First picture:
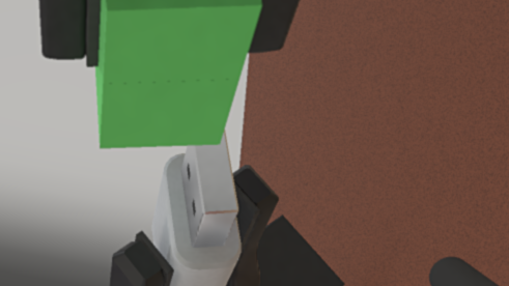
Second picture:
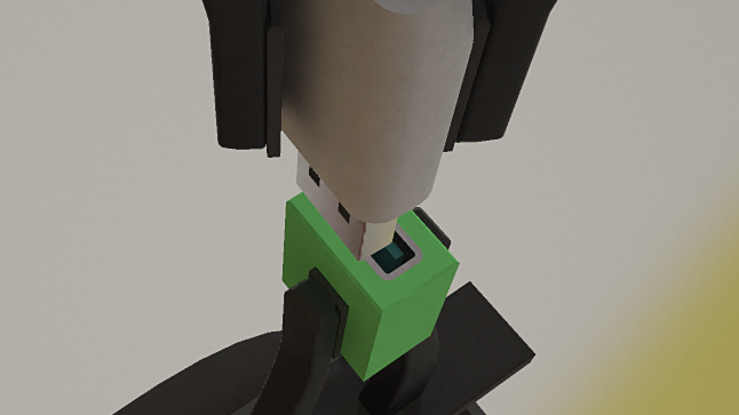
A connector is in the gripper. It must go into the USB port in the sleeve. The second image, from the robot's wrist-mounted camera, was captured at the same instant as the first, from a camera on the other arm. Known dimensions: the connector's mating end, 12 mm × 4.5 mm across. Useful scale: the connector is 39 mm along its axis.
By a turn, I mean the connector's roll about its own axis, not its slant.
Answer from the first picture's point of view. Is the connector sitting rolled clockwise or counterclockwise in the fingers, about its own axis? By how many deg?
clockwise, 31 degrees
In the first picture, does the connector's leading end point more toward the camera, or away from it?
toward
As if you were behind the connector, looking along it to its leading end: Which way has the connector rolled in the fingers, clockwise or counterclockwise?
counterclockwise
